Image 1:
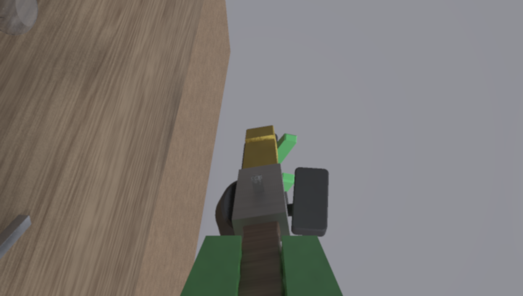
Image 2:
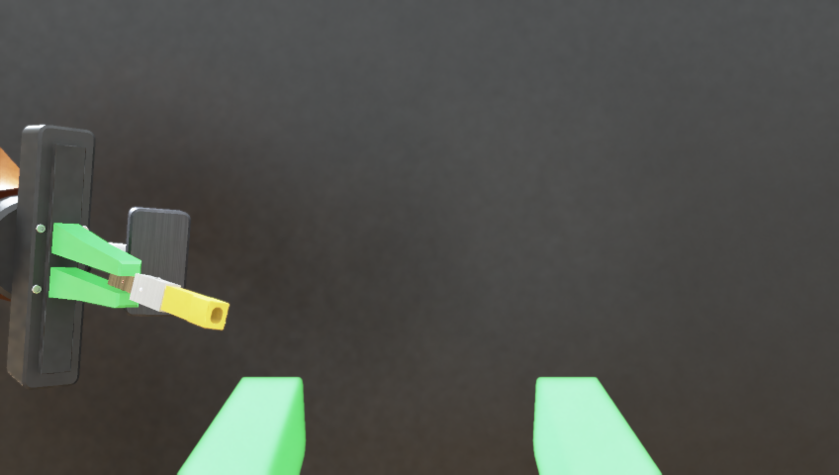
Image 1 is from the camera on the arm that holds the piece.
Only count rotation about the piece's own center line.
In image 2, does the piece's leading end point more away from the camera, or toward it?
toward

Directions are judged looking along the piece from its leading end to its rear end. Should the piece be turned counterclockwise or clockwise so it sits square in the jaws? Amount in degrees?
9 degrees counterclockwise
